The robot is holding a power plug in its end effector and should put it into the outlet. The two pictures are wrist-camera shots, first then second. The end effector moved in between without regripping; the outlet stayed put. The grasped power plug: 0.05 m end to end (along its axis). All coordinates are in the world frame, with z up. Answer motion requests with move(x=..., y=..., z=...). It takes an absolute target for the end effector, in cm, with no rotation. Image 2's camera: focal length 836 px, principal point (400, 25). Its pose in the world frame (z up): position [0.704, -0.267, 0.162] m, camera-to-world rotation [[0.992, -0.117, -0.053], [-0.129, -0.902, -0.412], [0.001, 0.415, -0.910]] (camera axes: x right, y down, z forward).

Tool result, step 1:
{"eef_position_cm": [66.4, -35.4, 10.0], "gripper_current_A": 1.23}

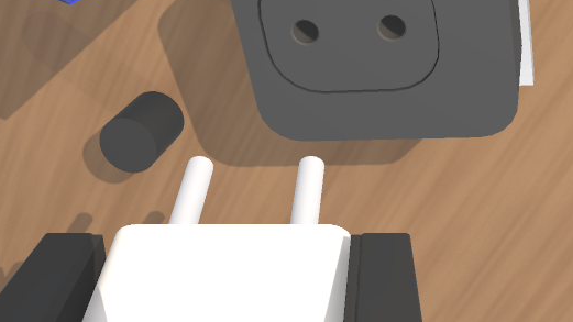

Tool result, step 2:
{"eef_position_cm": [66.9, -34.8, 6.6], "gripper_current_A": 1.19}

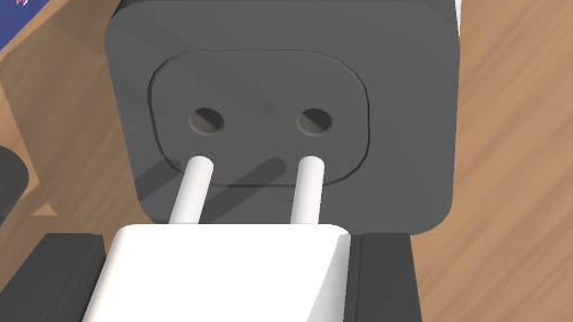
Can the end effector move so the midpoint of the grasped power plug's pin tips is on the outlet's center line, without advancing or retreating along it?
move(x=67.0, y=-34.4, z=6.7)
